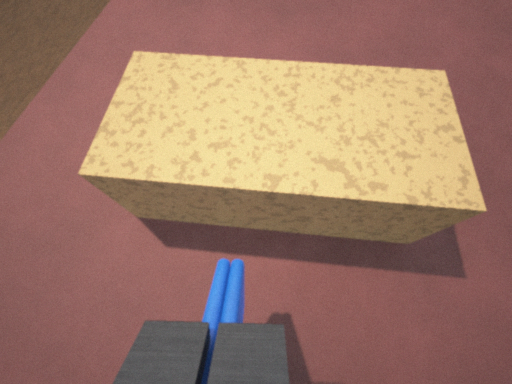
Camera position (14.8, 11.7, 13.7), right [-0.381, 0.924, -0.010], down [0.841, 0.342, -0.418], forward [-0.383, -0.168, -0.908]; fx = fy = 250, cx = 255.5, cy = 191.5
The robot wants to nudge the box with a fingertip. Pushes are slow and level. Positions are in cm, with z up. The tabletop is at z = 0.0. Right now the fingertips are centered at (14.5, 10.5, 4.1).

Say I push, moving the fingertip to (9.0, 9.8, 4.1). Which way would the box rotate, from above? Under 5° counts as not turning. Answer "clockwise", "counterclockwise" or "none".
none

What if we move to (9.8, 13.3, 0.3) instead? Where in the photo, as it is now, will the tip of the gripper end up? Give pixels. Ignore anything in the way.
(318, 227)

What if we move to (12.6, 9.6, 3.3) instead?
(233, 233)

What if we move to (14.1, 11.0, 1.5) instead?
(251, 284)

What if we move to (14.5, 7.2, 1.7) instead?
(173, 260)

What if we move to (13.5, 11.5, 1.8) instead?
(265, 276)

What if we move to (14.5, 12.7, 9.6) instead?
(328, 312)
